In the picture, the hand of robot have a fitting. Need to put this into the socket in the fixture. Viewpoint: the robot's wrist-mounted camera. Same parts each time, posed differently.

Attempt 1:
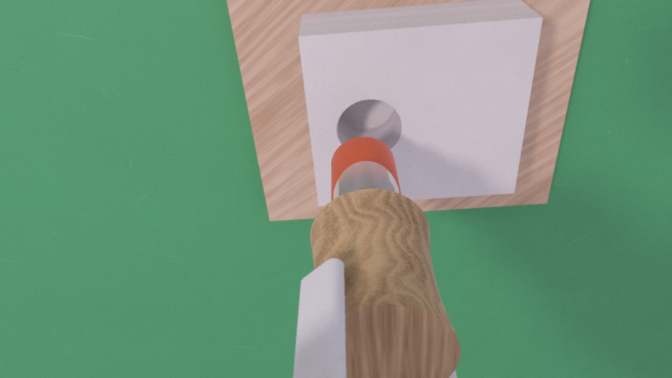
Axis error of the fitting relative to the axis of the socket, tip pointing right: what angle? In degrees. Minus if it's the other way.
0
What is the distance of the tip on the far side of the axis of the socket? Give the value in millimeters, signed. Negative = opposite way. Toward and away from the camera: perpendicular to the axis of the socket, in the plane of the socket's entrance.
3.4
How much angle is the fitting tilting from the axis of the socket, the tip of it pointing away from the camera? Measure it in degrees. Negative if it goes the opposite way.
0
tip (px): (362, 163)
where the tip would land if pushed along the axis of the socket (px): (360, 138)
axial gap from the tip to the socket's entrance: 18.4 mm

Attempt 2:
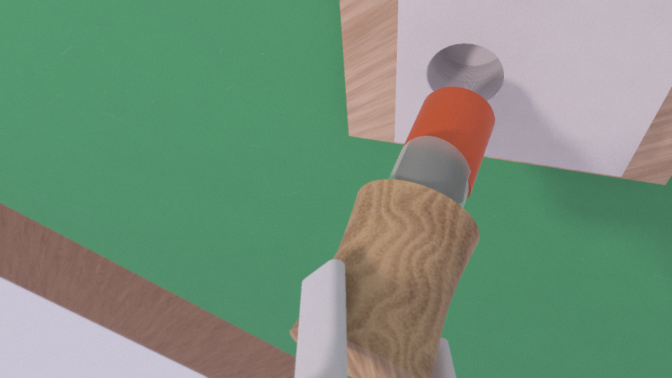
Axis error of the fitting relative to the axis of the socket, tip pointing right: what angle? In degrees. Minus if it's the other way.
8
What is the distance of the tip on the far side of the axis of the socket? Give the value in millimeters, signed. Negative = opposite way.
0.0
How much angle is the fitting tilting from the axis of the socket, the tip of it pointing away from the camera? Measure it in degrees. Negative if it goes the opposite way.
-7
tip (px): (458, 112)
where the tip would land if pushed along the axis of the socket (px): (466, 77)
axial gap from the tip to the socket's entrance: 18.7 mm

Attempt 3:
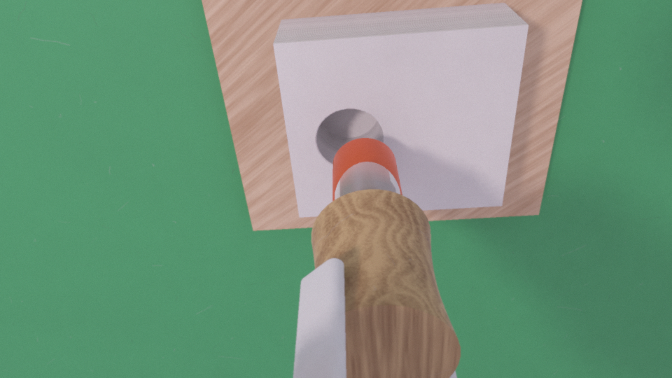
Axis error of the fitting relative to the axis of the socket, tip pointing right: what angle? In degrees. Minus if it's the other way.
0
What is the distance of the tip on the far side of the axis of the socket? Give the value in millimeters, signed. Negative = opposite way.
5.1
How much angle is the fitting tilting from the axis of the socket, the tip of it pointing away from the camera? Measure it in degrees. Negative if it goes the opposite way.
0
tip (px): (364, 164)
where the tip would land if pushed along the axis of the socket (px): (363, 150)
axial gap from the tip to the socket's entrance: 9.8 mm

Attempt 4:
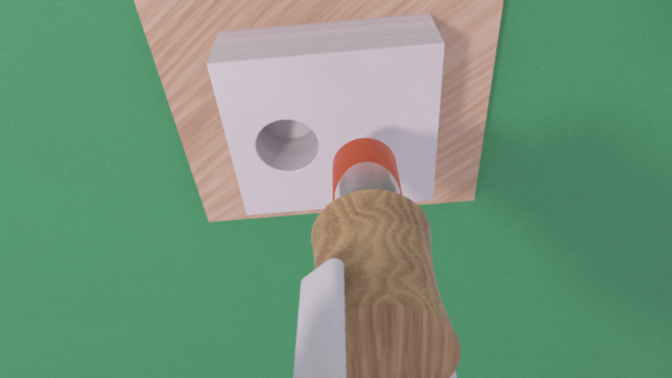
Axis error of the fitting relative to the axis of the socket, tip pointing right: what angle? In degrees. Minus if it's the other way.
2
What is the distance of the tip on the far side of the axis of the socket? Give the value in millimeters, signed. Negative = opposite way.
-5.5
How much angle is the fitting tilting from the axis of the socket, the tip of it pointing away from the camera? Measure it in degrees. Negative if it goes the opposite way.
6
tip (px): (364, 164)
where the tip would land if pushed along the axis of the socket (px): (359, 133)
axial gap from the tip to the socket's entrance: 20.5 mm

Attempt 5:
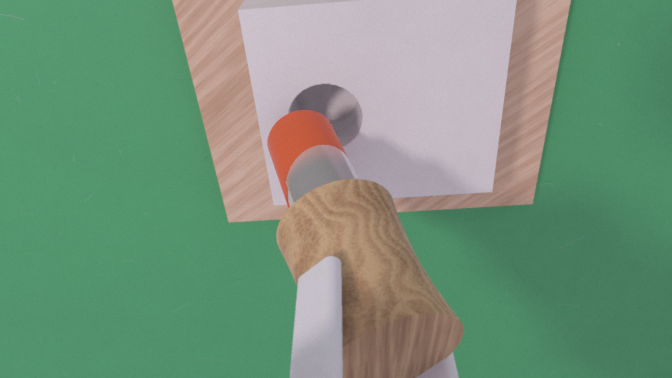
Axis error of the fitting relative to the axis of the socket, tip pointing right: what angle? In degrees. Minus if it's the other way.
-19
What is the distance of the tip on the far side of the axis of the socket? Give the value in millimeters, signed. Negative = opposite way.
5.1
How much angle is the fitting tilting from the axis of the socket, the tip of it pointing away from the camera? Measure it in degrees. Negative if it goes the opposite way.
-9
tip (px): (299, 136)
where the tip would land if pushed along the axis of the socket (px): (300, 129)
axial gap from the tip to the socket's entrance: 5.1 mm

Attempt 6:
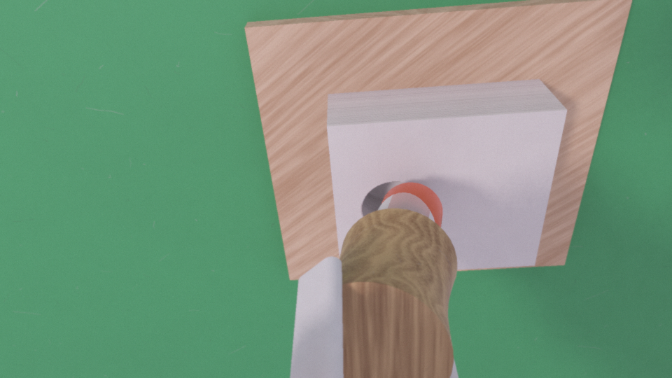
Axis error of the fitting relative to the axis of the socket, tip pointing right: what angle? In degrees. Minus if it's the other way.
11
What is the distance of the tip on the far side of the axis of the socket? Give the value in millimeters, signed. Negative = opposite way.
-3.7
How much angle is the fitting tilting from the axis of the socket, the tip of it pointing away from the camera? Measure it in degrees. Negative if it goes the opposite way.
17
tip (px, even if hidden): (411, 210)
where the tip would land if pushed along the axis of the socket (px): (409, 198)
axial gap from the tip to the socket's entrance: 7.6 mm

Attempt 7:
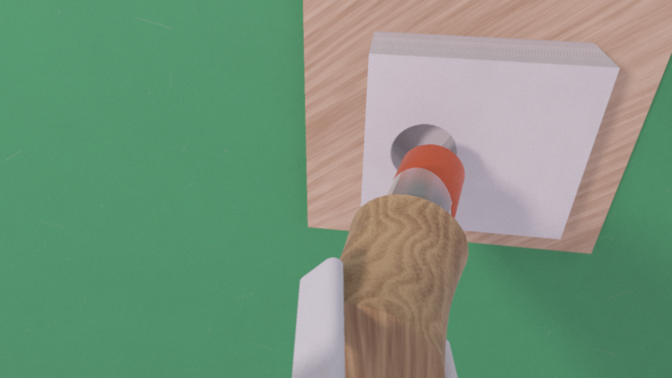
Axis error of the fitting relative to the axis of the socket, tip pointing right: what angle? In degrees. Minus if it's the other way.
12
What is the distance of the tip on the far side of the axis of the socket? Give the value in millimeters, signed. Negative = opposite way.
-1.9
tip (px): (432, 171)
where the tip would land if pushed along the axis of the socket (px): (431, 149)
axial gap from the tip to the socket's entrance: 16.4 mm

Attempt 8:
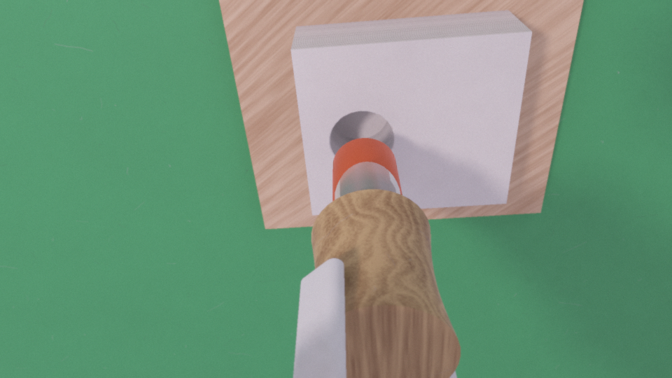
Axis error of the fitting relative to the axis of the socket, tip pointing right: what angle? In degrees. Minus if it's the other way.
0
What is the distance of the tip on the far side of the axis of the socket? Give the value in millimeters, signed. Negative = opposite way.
0.0
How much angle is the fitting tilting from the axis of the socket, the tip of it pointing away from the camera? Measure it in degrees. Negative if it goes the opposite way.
0
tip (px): (364, 164)
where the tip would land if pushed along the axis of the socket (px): (362, 140)
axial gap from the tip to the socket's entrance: 17.8 mm
